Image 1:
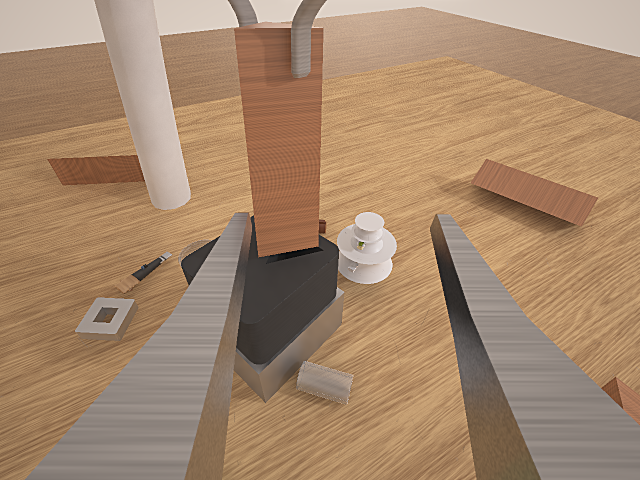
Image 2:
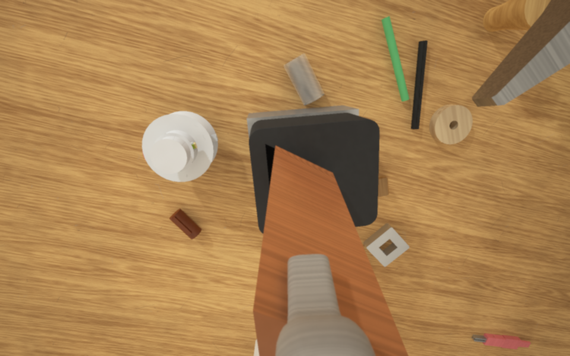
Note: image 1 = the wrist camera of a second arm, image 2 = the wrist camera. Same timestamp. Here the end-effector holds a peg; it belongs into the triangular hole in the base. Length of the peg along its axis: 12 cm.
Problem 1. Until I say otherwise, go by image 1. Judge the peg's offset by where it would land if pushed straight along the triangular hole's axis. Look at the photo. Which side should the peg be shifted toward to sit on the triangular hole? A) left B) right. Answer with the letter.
B
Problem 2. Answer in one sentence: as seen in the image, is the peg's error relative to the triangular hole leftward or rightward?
Its error is leftward.
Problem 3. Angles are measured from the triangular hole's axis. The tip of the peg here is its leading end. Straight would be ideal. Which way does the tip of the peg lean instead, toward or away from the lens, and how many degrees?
Toward the lens, 6.5°
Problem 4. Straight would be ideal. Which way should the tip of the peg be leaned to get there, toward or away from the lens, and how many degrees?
Away from the lens, 6.5°
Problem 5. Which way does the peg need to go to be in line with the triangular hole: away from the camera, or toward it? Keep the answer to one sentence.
It needs to go away from the camera.
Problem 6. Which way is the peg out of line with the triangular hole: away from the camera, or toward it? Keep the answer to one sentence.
It is out of line toward the camera.
